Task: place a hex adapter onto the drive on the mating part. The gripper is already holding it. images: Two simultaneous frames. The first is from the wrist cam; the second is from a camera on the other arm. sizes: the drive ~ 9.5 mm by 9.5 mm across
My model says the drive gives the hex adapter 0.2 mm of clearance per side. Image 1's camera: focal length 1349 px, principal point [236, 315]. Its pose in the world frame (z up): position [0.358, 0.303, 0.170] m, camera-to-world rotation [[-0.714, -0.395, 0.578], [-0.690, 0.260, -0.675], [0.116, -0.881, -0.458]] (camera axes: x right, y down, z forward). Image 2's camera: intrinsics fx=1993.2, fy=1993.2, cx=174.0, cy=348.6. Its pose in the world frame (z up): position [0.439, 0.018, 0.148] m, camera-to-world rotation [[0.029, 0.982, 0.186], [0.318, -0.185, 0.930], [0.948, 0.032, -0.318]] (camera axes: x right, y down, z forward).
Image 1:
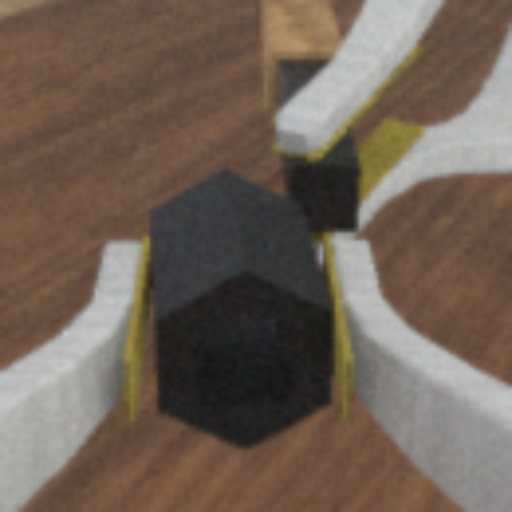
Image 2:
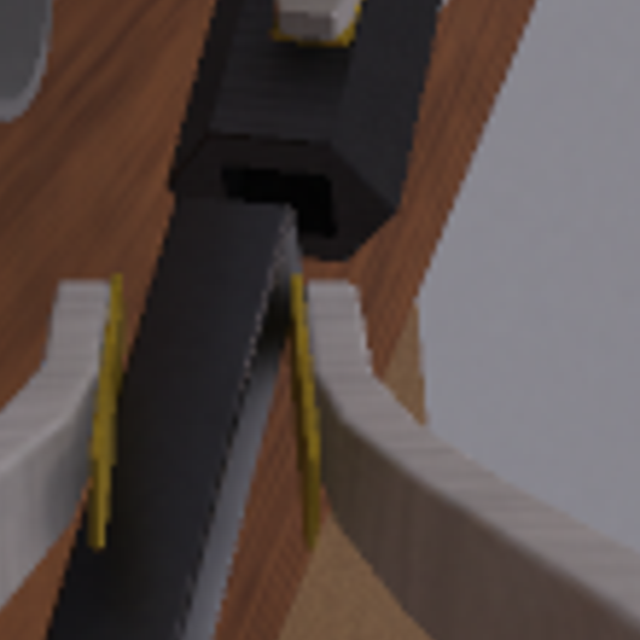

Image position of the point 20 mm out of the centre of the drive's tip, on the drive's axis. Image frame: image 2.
[289, 54]
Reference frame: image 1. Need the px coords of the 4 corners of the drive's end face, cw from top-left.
[290, 165], [361, 166], [358, 232], [287, 231]
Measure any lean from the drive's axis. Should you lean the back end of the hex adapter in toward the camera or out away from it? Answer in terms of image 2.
away
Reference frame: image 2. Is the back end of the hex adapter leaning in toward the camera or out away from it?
toward
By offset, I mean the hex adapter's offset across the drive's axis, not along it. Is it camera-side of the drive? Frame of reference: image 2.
No.
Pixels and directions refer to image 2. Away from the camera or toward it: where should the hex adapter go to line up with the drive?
Toward it
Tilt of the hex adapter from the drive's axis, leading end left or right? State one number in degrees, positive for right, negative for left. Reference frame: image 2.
1
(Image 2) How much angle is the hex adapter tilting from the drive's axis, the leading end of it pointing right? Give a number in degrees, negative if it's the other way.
1
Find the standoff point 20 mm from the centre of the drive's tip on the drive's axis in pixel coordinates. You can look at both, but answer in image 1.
[334, 259]
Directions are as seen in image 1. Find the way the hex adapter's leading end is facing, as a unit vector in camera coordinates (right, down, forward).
[-0.07, -0.44, 0.90]
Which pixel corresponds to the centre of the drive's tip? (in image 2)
[239, 238]
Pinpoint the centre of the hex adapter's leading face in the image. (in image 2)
[279, 202]
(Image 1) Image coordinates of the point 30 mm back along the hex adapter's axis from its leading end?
[245, 361]
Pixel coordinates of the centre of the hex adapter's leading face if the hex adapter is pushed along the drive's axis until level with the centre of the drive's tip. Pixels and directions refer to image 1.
[226, 205]
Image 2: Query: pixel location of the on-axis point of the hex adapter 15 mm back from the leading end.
[311, 69]
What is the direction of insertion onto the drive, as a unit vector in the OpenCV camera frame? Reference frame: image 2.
[-0.23, 0.81, -0.53]
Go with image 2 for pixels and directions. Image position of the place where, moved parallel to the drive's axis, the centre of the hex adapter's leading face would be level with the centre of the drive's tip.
[245, 331]
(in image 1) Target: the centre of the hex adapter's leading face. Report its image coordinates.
[225, 247]
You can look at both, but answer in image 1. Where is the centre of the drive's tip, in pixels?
[324, 199]
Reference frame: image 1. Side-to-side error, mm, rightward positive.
-13.1 mm
